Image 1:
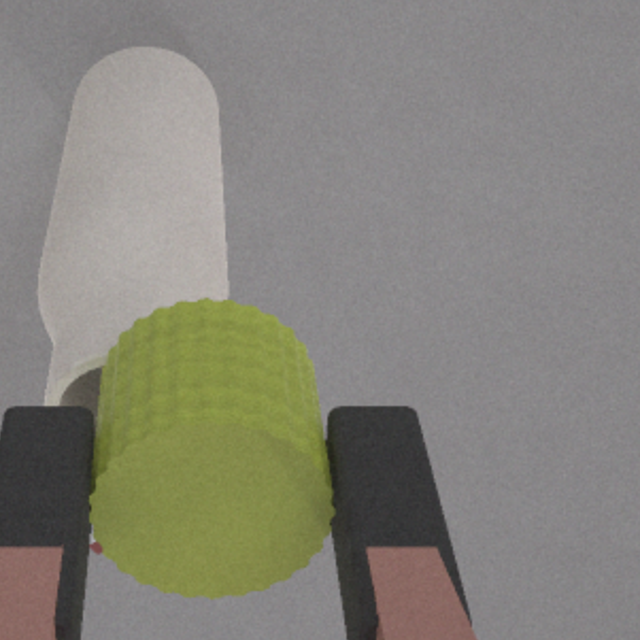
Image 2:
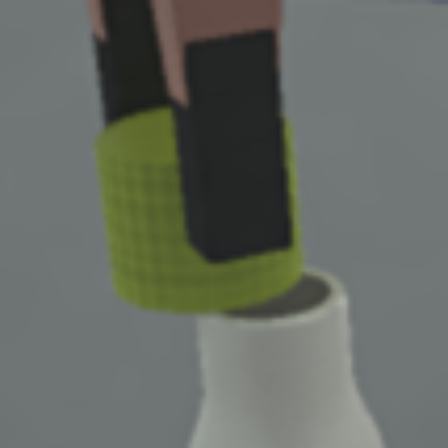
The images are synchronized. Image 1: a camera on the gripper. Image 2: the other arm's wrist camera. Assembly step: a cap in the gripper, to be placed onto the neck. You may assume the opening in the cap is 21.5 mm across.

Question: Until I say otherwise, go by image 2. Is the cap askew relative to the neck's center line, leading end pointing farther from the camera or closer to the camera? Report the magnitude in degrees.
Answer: 0.0°
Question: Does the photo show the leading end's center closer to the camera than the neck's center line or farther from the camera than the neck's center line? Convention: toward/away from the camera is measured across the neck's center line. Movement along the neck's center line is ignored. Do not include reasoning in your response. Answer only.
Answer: farther
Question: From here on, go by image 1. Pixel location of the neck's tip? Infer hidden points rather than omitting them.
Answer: (124, 415)
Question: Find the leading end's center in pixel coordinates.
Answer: (208, 384)
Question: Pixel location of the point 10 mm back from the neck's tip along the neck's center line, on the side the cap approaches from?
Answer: (120, 473)
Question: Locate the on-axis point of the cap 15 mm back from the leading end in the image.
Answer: (210, 472)
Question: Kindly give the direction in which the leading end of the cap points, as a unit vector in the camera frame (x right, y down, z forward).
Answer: [0.00, -0.47, 0.88]
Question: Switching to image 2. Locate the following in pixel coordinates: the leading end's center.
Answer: (208, 275)
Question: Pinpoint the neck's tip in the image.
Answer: (270, 294)
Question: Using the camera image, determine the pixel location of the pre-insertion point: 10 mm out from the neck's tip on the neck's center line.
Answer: (264, 226)
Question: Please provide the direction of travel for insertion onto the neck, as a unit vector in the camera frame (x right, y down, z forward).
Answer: [0.07, 0.90, 0.44]
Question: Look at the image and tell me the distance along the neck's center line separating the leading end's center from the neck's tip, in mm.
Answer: 0.2
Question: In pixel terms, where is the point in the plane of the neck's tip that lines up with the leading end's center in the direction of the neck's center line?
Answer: (208, 276)
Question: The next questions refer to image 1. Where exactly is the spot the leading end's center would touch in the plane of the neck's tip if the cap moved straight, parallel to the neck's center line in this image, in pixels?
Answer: (208, 383)
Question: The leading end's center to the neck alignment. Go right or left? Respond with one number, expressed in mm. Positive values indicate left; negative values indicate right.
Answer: +10.7
